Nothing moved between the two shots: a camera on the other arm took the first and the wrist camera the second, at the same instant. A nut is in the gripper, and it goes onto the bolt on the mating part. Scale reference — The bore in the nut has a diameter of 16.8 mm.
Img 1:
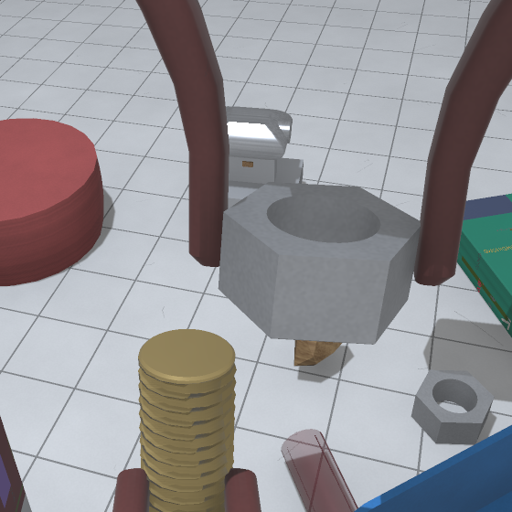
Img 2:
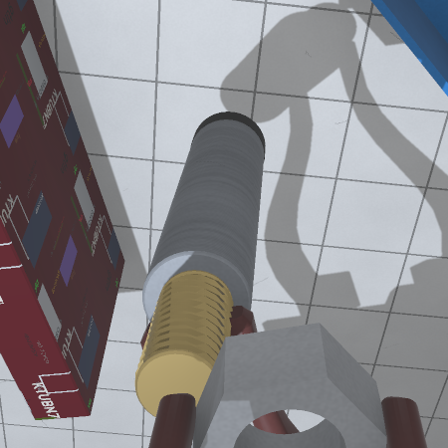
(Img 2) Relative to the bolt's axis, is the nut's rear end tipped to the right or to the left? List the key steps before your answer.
Leading end at (285, 393)
10 mm back along its center line: (288, 437)
If it were straight, that would be at (284, 434)
The difference has a component of 3.9 px to the right
At about 6.63 px/mm, that's 3.9 / 6.63 = 0.6 mm
Its rear end leans asin(0.6 / 10) = 3° that way, so its leading end points to the left
Final answer: right
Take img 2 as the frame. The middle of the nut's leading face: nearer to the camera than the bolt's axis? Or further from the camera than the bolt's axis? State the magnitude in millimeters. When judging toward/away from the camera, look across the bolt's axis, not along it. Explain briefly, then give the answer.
Img 2: leading end at (285, 393), bolt at (178, 389)
Img 1: leading end at (312, 296), bolt at (187, 351)
Let g be the gap along the axis, d the offset away from img 2's camera, and s the offset to the right in img 2
s ≈ 18.0 mm
In img 2 it looks -2.6 mm out along the axis: 0.6 g + 0.8 d - 0.08 s = -2.6
In img 1 it looks 8.6 mm out along the axis: 0.85 g - 0.49 d - 0.16 s = 8.6
Solving: g = 8.8 mm, d = -8.1 mm
Final answer: 8.1 mm nearer
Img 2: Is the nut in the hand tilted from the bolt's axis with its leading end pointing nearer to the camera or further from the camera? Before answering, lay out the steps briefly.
Leading end at (285, 393)
10 mm back along its center line: (288, 437)
If it were straight, that would be at (284, 434)
The difference has a component of 2.8 px further from the camera
At about 5.47 px/mm, that's 2.8 / 5.47 = 0.5 mm
Its rear end leans asin(0.5 / 10) = 3° that way, so its leading end points nearer to the camera
Final answer: nearer
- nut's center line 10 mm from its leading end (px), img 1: (320, 239)
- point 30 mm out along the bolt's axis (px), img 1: (187, 170)
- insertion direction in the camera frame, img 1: [0.00, 0.92, 0.39]
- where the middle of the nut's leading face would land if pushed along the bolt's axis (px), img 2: (285, 362)
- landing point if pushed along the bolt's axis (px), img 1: (308, 345)
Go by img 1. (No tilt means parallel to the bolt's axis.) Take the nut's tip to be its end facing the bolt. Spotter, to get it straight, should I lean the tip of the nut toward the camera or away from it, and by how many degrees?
Toward the camera, 4°
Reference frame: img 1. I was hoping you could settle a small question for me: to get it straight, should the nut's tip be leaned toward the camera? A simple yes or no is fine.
Yes
